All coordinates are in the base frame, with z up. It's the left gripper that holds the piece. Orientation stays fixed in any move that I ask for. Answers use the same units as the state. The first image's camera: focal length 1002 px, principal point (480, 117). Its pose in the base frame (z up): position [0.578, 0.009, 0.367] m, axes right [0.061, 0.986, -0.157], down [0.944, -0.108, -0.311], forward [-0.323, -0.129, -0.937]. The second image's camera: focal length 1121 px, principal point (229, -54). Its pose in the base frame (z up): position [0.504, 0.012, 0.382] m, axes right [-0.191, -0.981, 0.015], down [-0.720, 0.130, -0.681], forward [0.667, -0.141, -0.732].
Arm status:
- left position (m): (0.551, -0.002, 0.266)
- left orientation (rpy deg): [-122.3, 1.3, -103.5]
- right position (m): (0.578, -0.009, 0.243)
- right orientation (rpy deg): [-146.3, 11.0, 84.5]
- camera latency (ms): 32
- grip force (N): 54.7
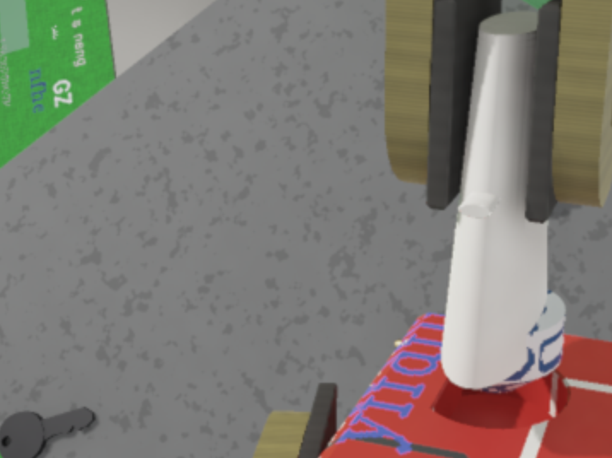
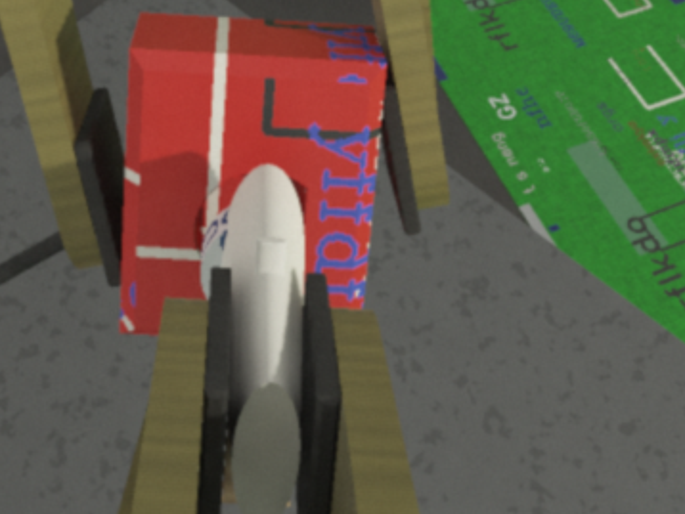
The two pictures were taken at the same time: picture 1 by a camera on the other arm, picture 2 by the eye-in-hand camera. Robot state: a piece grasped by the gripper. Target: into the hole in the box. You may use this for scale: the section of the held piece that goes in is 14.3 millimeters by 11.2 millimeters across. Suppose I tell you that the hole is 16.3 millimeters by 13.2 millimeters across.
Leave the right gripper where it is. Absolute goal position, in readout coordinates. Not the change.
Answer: (0.578, -0.009, 0.243)

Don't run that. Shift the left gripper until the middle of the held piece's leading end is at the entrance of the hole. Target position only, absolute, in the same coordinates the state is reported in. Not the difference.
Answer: (0.552, -0.002, 0.265)
